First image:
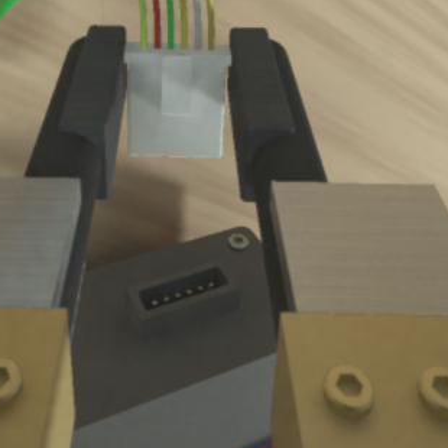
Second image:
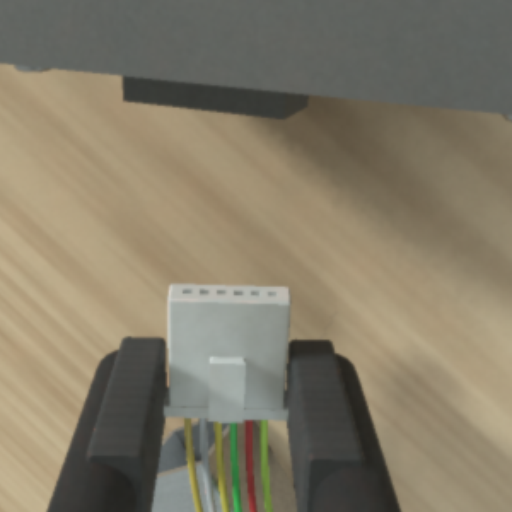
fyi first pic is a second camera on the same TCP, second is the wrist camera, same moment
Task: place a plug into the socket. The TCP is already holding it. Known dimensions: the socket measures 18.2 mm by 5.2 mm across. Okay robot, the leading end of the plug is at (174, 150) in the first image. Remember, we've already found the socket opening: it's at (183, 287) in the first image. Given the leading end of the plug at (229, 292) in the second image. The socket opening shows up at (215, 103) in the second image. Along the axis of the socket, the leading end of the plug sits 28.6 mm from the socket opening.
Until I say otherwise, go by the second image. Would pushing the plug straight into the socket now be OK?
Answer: Not yet. Swing the plug's back end 3.4° toward the viewer, pivoting on its leading end. Roll it 23.8° anticlockwise, as seen from its back end. Shift the plug 2.5 mm to the left and 5.4 mm toward the viewer. Then push it straight in.
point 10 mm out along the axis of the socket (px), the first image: (184, 247)
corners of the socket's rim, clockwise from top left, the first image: (136, 291), (218, 266), (229, 283), (146, 311)
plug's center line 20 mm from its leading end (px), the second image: (226, 401)
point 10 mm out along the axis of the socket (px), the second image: (214, 181)
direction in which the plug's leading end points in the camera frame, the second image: [0.02, -0.88, -0.48]
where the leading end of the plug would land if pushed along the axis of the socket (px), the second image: (234, 95)
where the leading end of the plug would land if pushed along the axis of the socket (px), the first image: (171, 267)
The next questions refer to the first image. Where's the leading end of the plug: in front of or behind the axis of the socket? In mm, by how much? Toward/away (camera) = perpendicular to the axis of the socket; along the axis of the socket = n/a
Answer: behind, 5.4 mm
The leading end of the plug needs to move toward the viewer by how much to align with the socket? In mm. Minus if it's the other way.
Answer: 5.4
